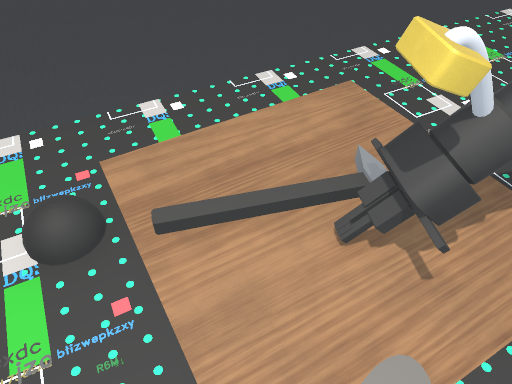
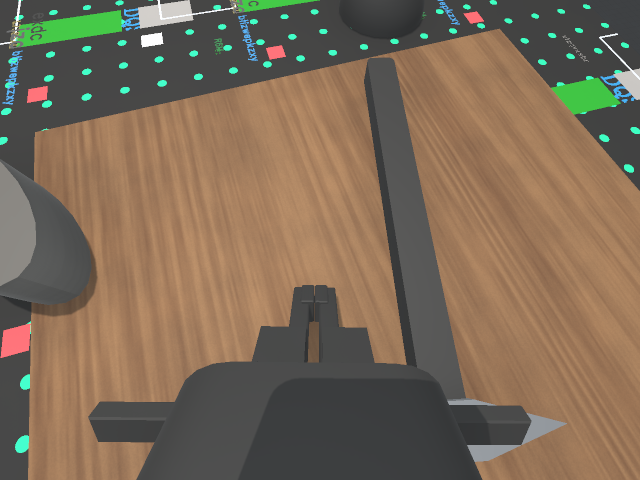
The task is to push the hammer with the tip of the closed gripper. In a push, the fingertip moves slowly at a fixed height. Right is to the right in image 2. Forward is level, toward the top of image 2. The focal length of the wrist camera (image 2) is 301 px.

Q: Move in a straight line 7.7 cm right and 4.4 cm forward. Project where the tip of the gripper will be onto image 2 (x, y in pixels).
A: (444, 221)

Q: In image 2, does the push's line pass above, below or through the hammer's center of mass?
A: Above it

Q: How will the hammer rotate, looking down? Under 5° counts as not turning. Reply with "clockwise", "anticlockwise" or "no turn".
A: clockwise

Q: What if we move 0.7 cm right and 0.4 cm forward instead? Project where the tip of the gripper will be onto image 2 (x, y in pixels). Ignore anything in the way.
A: (327, 287)

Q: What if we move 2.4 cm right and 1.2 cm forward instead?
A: (357, 272)
